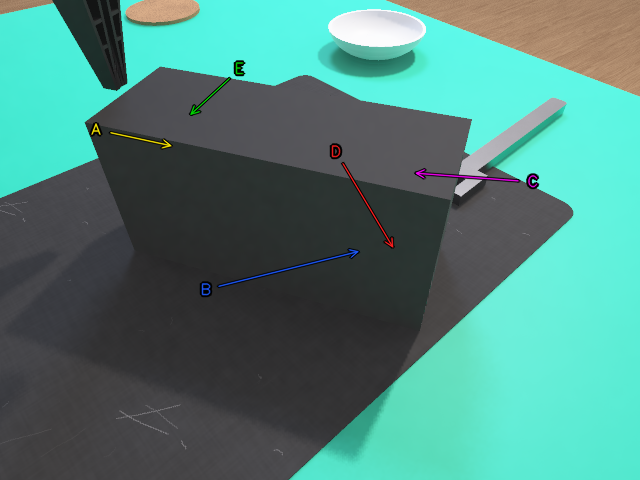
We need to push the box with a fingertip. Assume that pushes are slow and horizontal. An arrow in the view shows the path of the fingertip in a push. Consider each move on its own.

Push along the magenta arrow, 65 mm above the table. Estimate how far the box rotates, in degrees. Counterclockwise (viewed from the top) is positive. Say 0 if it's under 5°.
0

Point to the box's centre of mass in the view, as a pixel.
(283, 192)

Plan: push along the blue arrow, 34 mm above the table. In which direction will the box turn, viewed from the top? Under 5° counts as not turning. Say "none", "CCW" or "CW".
CCW

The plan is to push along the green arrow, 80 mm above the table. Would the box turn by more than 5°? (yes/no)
yes
